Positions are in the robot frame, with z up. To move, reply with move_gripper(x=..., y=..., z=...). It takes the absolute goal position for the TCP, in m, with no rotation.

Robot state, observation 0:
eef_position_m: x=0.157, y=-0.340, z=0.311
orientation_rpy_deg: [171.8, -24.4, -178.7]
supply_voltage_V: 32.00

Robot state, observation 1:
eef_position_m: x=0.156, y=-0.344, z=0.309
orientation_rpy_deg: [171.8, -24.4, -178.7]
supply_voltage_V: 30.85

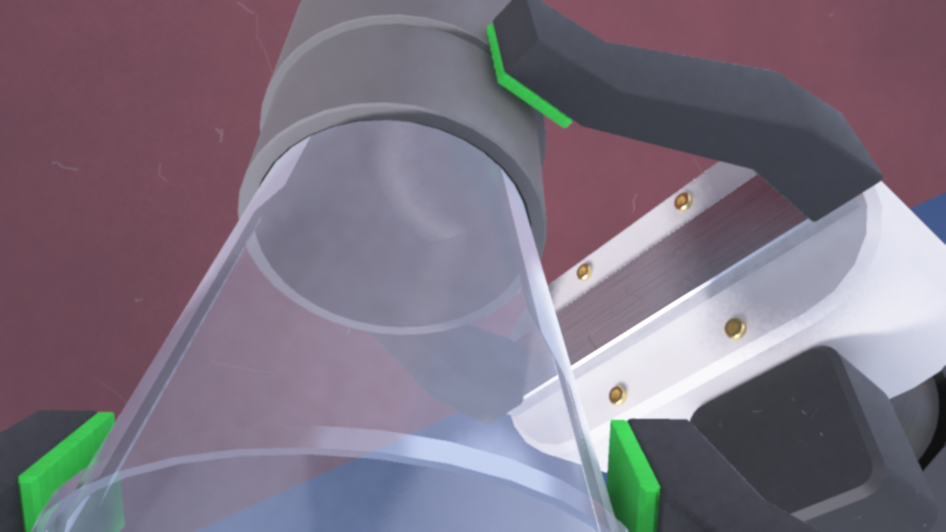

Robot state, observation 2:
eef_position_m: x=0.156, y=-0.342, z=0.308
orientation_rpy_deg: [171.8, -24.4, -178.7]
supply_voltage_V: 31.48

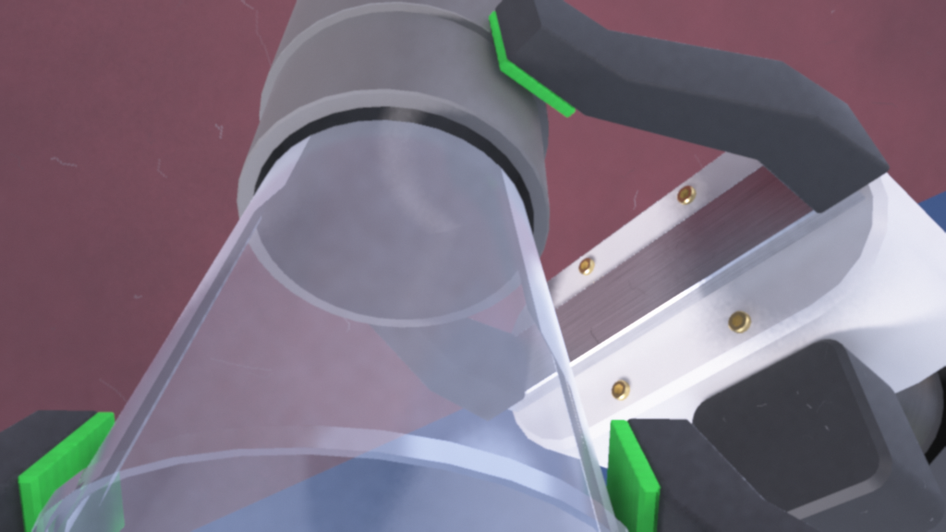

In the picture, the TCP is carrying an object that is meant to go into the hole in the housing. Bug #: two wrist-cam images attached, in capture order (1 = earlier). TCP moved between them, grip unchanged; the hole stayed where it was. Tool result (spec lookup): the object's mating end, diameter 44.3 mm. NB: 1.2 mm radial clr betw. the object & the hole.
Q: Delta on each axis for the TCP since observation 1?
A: x=0.000, y=0.002, z=-0.001
